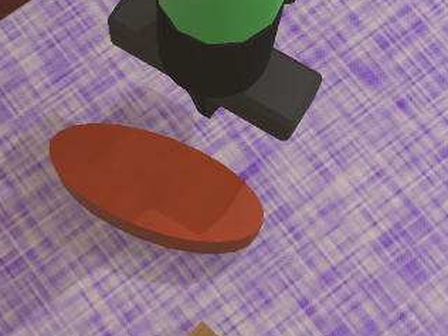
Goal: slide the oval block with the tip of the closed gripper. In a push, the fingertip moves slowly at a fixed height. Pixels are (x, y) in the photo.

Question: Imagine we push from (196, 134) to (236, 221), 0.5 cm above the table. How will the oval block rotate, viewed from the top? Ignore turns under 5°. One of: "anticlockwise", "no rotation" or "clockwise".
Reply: clockwise
